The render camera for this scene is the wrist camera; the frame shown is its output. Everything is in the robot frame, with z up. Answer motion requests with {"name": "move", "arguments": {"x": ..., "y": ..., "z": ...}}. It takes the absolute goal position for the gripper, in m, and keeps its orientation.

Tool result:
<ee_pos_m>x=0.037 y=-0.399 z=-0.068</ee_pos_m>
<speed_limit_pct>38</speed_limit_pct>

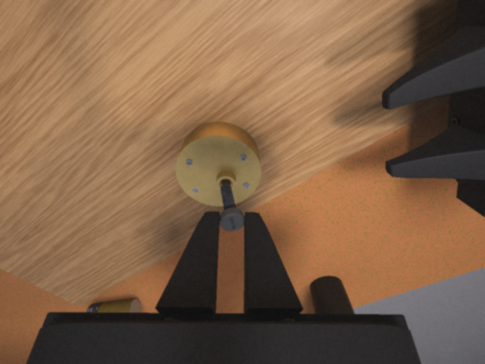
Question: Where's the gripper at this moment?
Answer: x=0.037 y=-0.399 z=-0.068
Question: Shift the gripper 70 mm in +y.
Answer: {"name": "move", "arguments": {"x": 0.037, "y": -0.329, "z": -0.068}}
